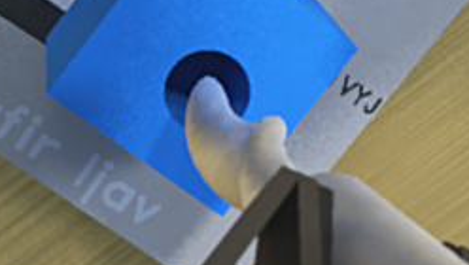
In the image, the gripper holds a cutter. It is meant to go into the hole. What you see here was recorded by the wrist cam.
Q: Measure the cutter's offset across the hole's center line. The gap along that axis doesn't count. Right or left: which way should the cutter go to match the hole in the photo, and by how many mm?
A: Right, 0.8 mm

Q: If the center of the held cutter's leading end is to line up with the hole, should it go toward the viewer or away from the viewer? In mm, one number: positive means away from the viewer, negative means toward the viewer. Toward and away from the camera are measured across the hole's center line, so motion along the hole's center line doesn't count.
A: -0.7

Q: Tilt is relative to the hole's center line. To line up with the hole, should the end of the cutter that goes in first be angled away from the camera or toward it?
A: toward

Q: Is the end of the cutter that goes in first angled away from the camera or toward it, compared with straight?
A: away

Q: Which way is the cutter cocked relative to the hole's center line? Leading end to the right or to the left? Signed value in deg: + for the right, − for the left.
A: -7

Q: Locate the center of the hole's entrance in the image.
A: (207, 92)

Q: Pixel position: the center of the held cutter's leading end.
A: (211, 120)

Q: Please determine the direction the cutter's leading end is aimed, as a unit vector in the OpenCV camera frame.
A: [-0.31, -0.29, 0.91]

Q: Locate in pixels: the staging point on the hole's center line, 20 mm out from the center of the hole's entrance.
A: (224, 135)

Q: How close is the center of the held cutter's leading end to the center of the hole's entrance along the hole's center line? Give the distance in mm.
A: 10.1 mm

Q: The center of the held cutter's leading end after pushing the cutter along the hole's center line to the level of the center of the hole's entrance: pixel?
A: (203, 99)

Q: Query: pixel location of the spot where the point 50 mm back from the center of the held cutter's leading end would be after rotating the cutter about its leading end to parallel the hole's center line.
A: (265, 263)
